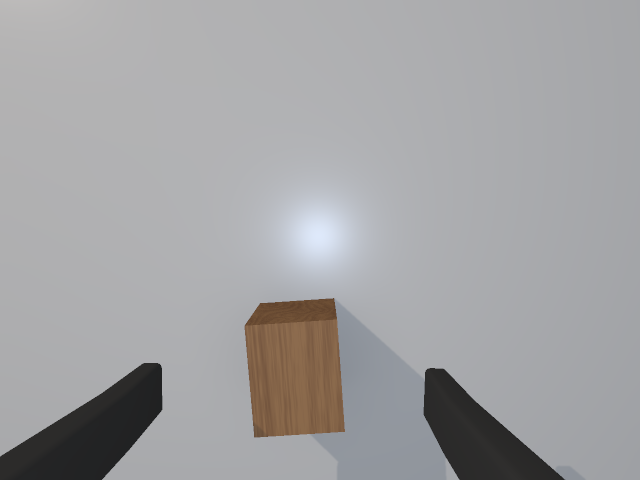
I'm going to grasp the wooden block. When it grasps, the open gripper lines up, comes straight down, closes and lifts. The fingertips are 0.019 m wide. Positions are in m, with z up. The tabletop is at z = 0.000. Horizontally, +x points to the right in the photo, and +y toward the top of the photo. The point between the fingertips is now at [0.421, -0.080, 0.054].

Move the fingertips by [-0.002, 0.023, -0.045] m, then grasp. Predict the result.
It's held firmly, and lifts cleanly.

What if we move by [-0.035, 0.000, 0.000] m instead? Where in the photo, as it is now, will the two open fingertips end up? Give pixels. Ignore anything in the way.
[69, 387] and [330, 392]

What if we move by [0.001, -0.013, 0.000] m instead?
[166, 422] and [426, 427]

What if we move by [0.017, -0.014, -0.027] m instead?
[226, 390] and [445, 394]

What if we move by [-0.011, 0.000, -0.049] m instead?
[183, 343] and [376, 346]

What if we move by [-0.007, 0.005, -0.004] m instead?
[147, 370] and [403, 375]
